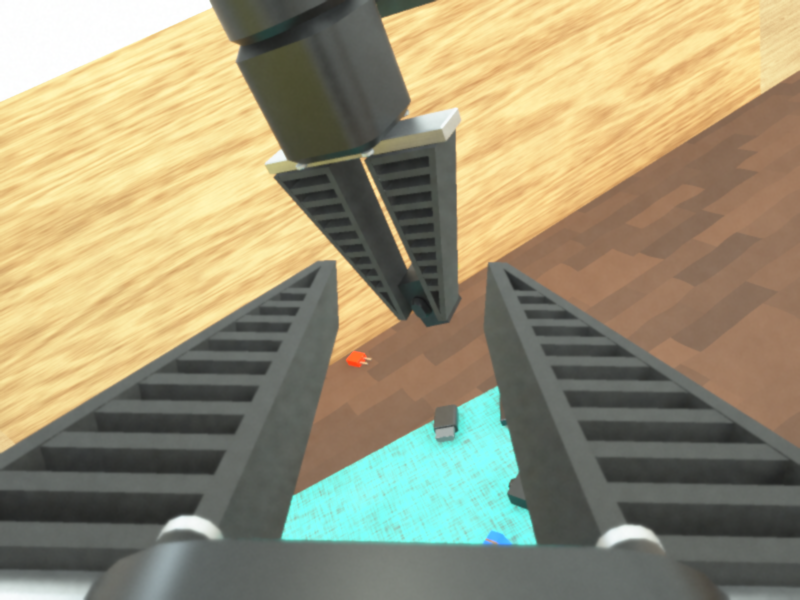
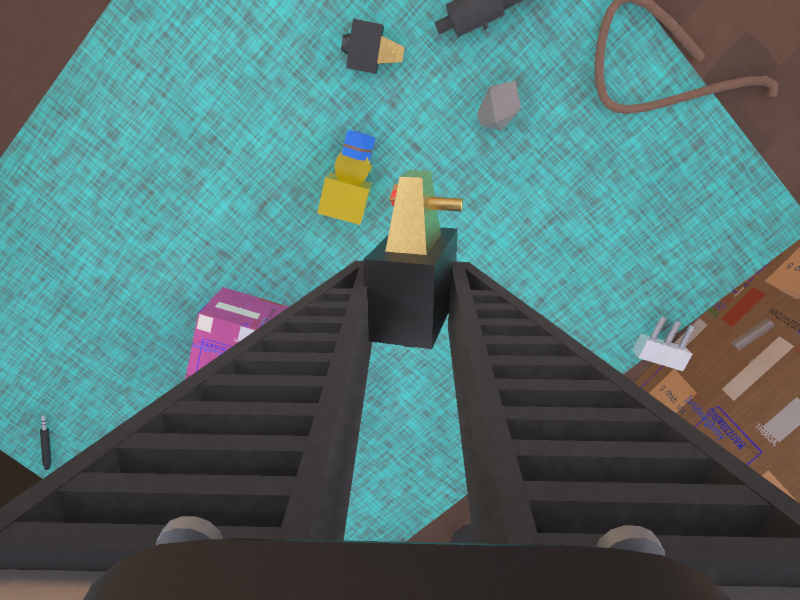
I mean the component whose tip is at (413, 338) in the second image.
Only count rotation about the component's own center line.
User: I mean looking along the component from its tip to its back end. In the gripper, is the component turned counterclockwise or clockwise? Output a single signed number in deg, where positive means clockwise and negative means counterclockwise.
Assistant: -13.4
